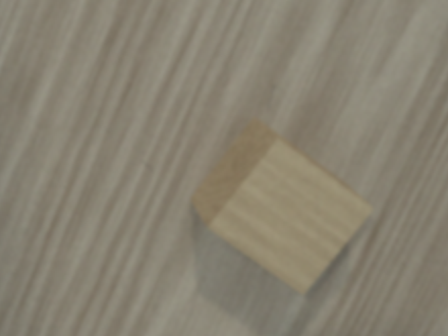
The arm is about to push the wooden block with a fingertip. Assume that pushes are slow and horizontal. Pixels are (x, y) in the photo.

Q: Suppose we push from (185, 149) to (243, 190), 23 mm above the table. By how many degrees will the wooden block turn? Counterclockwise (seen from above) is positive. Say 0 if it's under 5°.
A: 0
